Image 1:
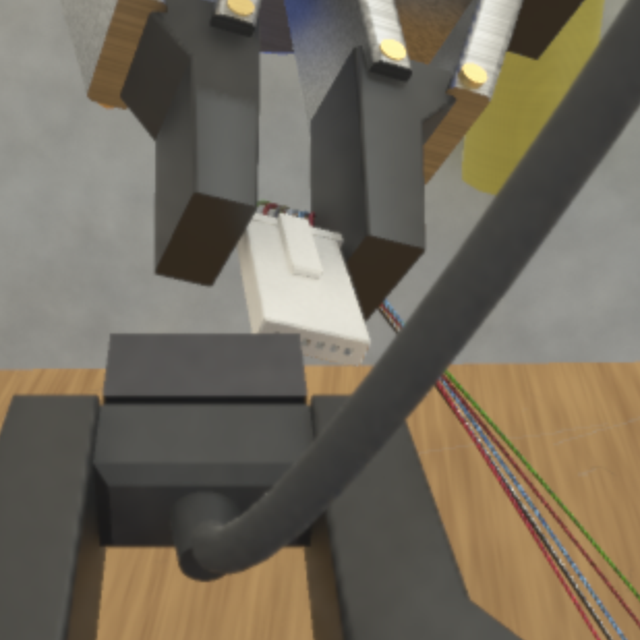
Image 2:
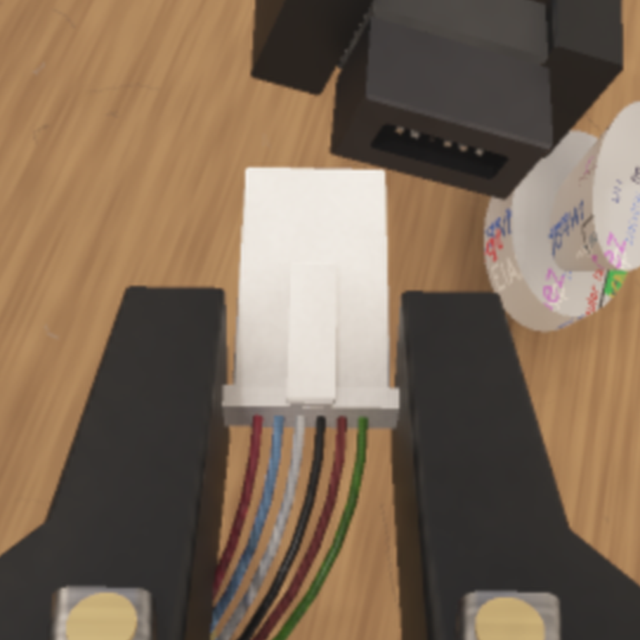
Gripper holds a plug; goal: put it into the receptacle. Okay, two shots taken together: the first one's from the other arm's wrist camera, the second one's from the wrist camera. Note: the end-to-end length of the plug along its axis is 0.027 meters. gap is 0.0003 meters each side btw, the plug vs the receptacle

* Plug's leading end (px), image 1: (312, 344)
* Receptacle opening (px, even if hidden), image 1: (205, 371)
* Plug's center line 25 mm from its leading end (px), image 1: (286, 242)
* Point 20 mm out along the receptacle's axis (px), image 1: (205, 280)
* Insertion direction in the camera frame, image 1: [0.00, 0.52, -0.85]
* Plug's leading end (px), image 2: (315, 178)
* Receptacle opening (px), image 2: (439, 152)
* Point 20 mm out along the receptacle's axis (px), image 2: (436, 307)
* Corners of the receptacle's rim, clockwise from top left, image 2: (384, 122), (510, 157), (491, 180), (368, 147)
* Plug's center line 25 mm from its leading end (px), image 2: (311, 395)
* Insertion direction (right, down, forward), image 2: [0.07, -0.78, 0.63]
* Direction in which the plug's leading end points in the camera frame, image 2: [0.00, -0.79, 0.61]
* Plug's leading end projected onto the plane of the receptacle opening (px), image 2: (320, 127)
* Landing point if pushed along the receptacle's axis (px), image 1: (318, 378)

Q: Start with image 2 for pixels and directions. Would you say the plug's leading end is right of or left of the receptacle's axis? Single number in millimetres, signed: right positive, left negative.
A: -13.7

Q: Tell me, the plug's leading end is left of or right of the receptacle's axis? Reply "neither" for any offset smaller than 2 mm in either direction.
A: Left

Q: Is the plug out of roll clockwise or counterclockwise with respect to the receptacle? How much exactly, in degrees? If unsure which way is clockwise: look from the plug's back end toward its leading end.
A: Counterclockwise, 18 deg

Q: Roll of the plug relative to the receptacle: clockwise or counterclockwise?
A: Counterclockwise

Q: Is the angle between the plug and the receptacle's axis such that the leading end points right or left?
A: Left

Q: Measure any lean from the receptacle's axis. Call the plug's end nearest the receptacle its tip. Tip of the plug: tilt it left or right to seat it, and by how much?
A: Right by 4°

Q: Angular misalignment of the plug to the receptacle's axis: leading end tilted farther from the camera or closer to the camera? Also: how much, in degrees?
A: Closer, 1 deg

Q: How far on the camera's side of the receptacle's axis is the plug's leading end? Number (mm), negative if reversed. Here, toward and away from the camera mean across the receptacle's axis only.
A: 3.4

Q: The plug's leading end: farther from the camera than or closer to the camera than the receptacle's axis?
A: Closer
